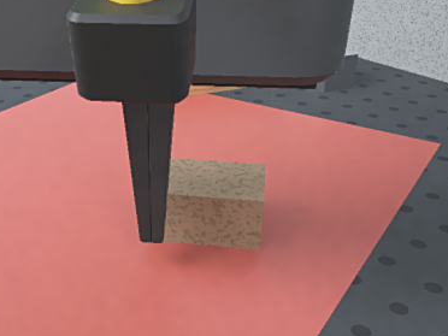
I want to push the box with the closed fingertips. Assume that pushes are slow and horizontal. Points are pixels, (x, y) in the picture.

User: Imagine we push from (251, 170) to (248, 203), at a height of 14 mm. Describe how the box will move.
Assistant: It slides, and turns clockwise by about 25° (seen from above).
